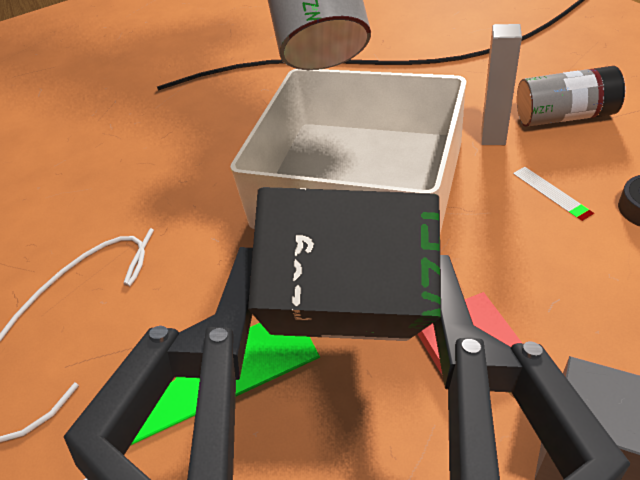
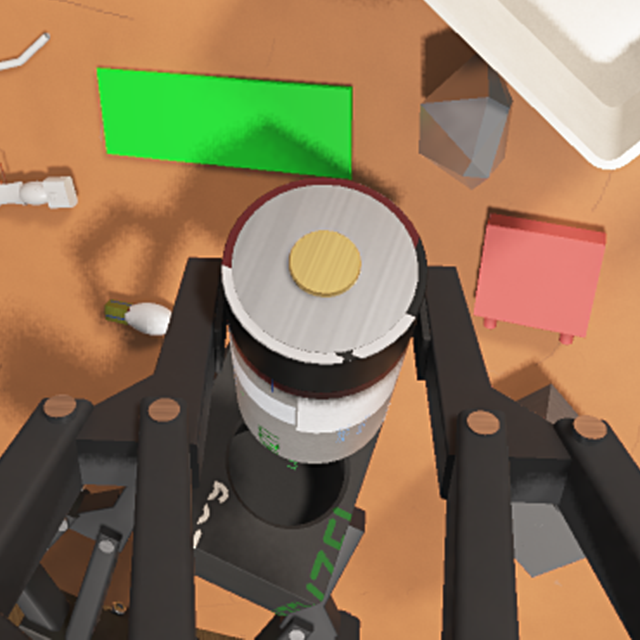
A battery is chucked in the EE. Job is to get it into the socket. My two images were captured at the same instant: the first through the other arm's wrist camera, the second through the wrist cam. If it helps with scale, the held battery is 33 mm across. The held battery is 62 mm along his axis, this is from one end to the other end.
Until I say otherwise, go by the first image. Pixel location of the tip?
(325, 46)
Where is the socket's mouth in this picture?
(354, 225)
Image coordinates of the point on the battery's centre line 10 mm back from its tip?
(319, 20)
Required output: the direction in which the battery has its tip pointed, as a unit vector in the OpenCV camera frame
[0.21, 0.96, -0.19]
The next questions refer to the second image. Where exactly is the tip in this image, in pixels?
(313, 387)
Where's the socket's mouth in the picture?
(288, 462)
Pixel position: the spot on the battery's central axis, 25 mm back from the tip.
(316, 346)
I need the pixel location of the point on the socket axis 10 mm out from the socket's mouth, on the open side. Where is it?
(298, 453)
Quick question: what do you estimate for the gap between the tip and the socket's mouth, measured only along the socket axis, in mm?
64.2 mm
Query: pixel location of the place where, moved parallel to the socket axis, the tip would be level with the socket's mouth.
(244, 456)
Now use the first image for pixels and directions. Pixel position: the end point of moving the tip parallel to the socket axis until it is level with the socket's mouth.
(317, 220)
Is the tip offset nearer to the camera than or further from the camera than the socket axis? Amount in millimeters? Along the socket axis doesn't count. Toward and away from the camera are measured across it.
nearer, 4.2 mm
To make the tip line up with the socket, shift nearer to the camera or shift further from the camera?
further
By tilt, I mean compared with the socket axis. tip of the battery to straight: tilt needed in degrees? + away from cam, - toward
-5°
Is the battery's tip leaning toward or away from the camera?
It's leaning away from the camera.
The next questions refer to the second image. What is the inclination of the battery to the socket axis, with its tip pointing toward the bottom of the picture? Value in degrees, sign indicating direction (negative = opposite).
1
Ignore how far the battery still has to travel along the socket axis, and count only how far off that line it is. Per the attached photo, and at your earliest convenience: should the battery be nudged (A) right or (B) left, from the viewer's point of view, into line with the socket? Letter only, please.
A
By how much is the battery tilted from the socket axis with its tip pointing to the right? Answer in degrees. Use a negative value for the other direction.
15
